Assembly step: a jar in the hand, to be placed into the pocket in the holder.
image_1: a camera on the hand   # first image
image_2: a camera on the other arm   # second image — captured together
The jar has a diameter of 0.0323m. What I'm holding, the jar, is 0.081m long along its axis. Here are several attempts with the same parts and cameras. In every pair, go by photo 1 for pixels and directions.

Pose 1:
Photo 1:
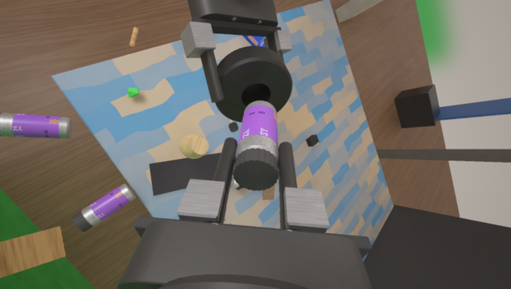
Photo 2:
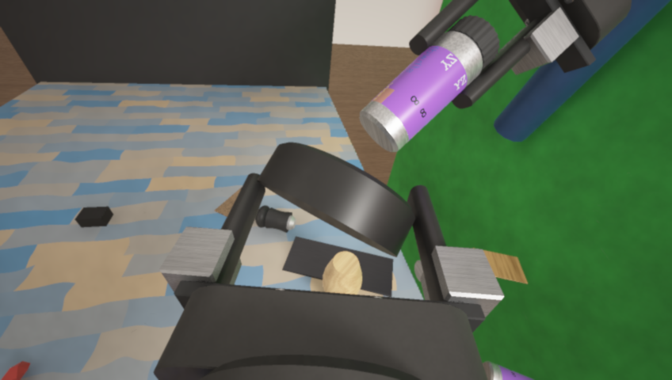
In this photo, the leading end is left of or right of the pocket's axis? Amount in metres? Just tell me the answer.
left, 0.0016 m
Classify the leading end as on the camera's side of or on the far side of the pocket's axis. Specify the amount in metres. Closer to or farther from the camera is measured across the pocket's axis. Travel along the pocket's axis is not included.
camera's side, 0.0049 m
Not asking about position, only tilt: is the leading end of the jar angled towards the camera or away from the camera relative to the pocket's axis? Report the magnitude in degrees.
away, 17°
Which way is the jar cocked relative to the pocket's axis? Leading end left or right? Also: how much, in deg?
right, 11°
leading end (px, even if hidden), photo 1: (260, 114)
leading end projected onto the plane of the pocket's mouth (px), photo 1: (253, 93)
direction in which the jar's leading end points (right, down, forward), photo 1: [0.07, -0.63, 0.78]

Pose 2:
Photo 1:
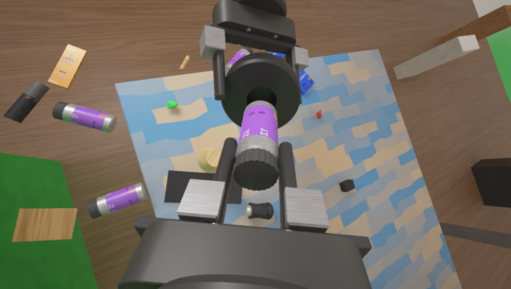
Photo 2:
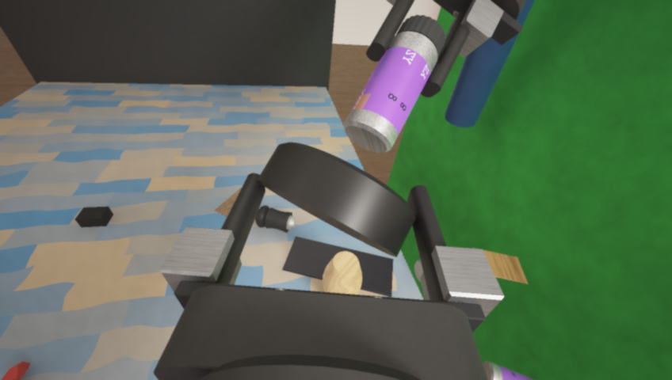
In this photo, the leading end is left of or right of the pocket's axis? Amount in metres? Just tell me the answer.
0.0000 m
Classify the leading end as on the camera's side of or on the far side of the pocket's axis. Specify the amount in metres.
0.0000 m
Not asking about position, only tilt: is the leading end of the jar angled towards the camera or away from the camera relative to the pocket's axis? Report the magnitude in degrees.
0°
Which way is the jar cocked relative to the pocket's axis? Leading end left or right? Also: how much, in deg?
0°
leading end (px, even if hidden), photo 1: (260, 114)
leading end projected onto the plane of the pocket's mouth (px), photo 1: (261, 101)
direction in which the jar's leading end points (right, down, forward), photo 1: [0.07, -0.63, 0.78]

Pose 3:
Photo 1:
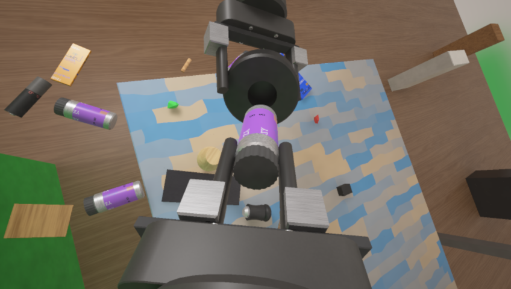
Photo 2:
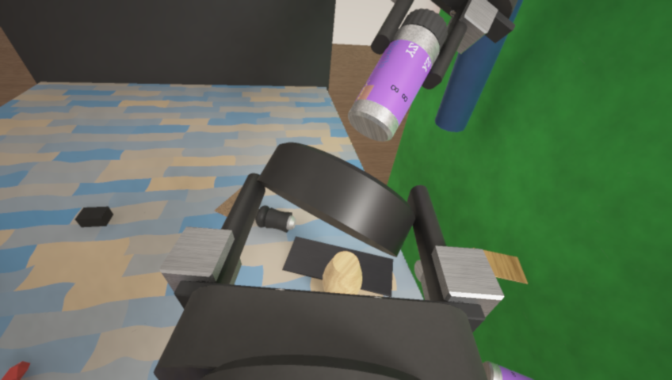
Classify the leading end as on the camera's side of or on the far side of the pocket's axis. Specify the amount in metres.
far side, 0.0085 m
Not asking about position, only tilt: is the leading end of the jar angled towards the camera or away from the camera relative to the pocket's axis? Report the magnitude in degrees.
away, 3°
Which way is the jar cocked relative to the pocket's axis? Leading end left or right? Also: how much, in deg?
right, 1°
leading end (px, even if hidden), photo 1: (260, 119)
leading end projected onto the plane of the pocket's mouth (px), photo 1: (261, 102)
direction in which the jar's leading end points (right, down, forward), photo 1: [0.08, -0.55, 0.83]

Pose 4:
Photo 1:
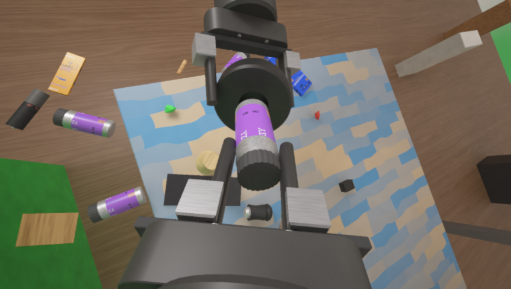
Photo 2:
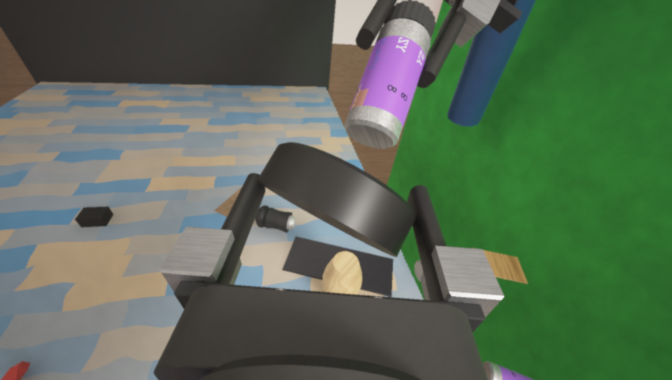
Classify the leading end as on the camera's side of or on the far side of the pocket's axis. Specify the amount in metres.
camera's side, 0.0075 m
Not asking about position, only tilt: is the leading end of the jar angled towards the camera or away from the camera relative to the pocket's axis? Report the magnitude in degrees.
towards, 1°
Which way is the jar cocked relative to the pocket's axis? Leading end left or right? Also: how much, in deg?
left, 8°
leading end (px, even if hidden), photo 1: (251, 112)
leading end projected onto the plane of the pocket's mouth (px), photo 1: (253, 99)
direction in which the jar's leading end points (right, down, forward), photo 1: [-0.07, -0.66, 0.75]

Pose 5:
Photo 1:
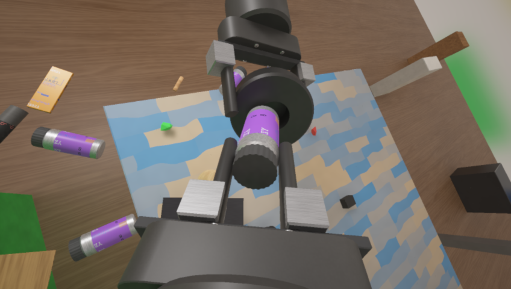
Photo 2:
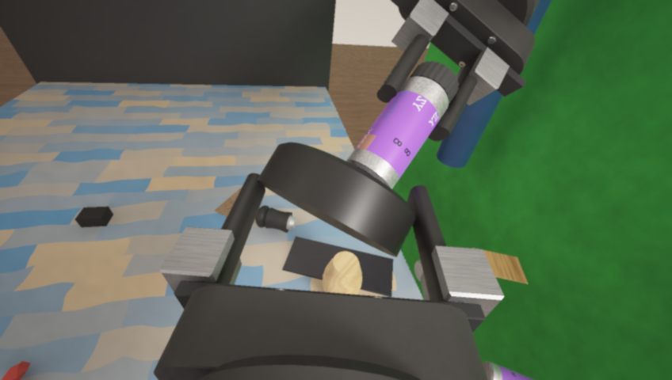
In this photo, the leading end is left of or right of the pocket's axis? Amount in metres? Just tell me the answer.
left, 0.0115 m
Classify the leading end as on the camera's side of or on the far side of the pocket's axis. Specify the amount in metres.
camera's side, 0.0026 m
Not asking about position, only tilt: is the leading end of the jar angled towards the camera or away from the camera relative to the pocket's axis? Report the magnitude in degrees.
away, 2°
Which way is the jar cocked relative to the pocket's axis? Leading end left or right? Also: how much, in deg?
right, 7°
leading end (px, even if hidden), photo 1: (262, 120)
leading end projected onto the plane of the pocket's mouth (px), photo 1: (262, 116)
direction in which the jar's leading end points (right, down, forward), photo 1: [0.11, -0.53, 0.84]
